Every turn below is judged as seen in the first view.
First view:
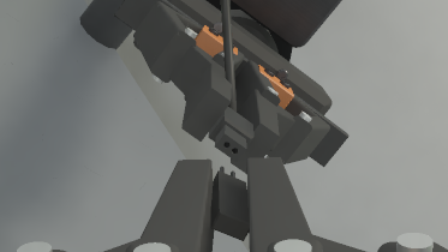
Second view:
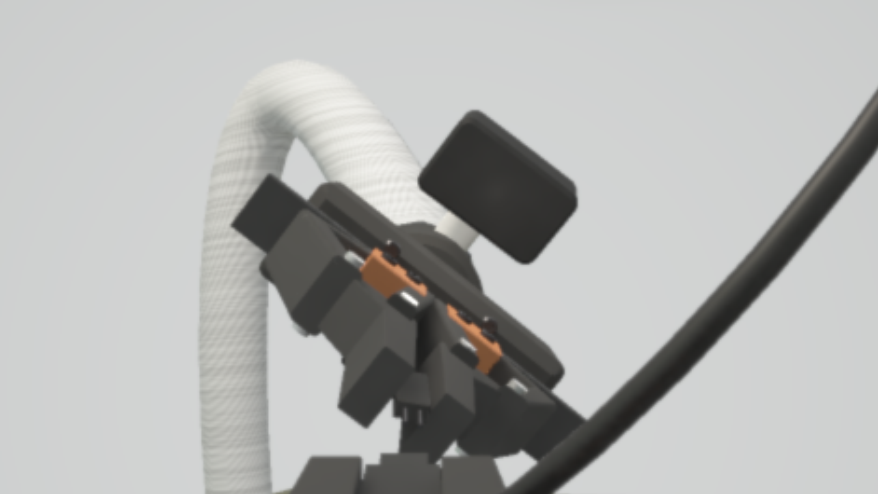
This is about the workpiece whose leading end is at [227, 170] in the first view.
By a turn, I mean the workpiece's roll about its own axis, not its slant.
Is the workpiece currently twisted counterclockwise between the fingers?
no
